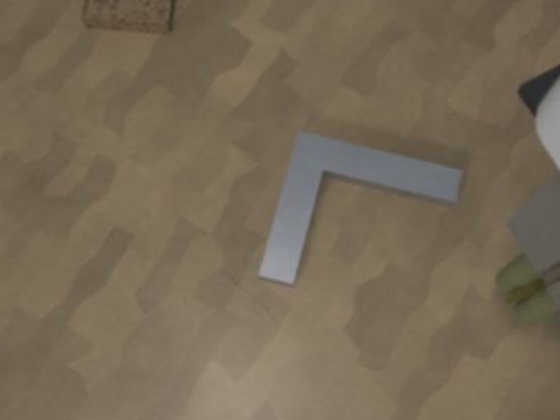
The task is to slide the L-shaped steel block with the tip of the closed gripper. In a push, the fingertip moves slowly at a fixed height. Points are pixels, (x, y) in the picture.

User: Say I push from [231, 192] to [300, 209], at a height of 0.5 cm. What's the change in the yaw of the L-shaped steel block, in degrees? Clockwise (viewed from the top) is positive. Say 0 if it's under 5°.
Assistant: -13
